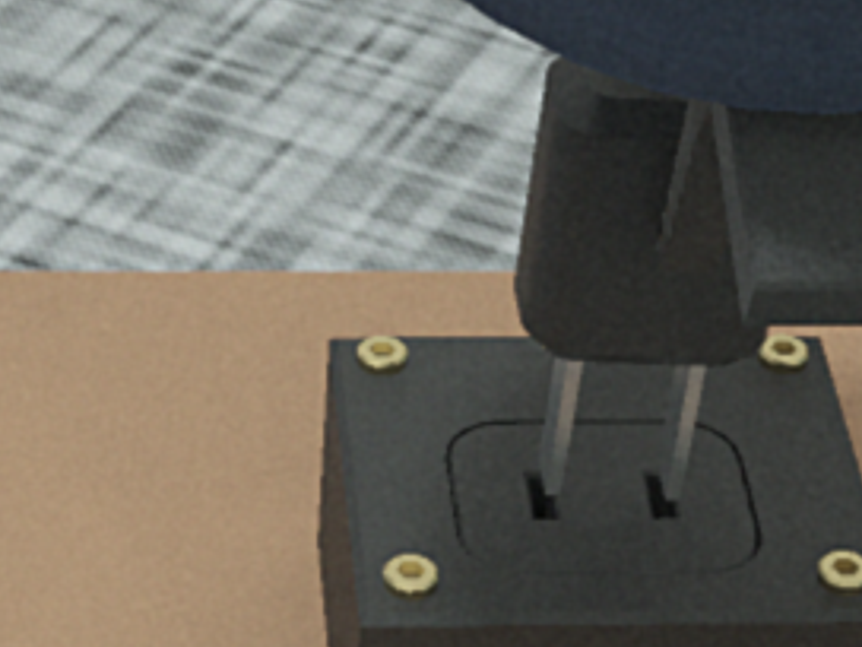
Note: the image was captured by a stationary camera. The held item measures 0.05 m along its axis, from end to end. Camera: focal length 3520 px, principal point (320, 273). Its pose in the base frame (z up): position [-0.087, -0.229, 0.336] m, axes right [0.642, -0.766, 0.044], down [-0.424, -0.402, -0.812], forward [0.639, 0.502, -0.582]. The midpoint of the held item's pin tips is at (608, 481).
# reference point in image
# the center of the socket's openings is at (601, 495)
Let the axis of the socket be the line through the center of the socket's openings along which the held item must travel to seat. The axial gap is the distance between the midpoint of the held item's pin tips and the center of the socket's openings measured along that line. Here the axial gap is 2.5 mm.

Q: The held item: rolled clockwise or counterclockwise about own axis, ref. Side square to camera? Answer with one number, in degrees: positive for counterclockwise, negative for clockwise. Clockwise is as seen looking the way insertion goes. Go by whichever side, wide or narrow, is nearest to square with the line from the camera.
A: 14

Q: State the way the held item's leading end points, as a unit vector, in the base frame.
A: [-0.06, 0.02, -1.00]

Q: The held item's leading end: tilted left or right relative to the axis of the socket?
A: Left

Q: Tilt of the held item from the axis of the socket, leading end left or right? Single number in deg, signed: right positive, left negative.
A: -3

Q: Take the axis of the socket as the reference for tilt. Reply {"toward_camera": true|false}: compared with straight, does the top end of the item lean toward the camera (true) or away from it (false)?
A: {"toward_camera": false}

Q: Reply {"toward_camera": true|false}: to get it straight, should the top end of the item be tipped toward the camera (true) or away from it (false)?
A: {"toward_camera": true}

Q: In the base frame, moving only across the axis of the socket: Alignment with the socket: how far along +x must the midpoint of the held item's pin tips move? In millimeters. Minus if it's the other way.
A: 0.3

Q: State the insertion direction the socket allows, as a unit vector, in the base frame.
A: [0.00, 0.00, -1.00]

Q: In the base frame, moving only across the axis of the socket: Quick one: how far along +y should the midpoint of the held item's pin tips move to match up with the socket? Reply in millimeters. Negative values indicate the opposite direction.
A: 0.8

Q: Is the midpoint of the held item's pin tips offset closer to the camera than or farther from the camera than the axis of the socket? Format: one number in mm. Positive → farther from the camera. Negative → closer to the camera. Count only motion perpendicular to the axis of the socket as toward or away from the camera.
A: -0.7

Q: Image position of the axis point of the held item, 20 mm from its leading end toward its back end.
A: (636, 325)

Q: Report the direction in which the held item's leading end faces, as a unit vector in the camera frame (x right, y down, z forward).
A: [-0.10, 0.83, 0.55]

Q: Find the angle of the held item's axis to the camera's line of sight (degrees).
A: 54

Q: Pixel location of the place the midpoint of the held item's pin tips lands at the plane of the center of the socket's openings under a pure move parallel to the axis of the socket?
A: (606, 499)
